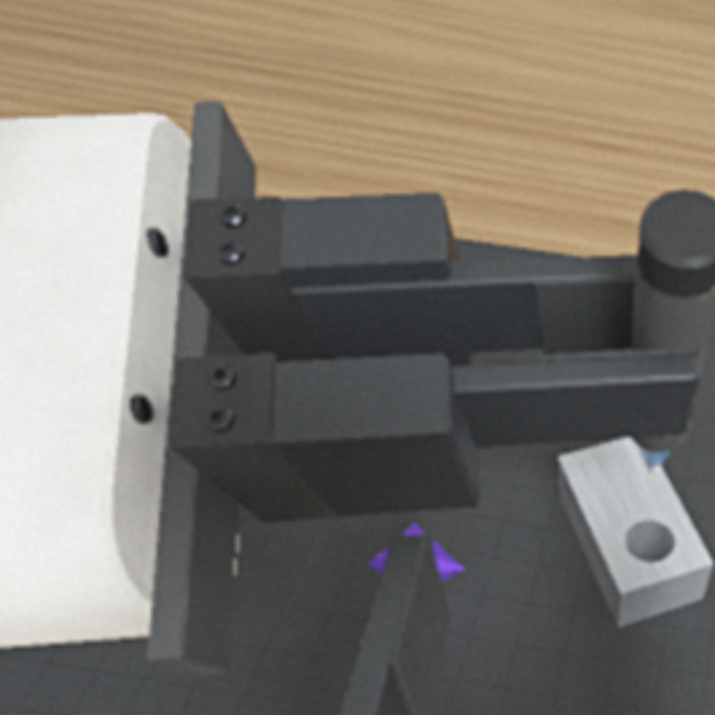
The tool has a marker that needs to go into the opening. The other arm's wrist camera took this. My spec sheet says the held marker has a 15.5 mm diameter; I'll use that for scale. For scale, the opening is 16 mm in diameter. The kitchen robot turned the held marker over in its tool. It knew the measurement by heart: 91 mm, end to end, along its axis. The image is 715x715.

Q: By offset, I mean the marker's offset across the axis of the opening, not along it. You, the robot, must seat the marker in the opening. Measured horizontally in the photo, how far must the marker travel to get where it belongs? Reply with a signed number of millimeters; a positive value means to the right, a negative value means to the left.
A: +3 mm

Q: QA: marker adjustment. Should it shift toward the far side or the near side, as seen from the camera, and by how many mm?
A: Near side, 5 mm

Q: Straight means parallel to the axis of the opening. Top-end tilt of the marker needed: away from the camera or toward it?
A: The top end needs tilting 14° away from the camera.
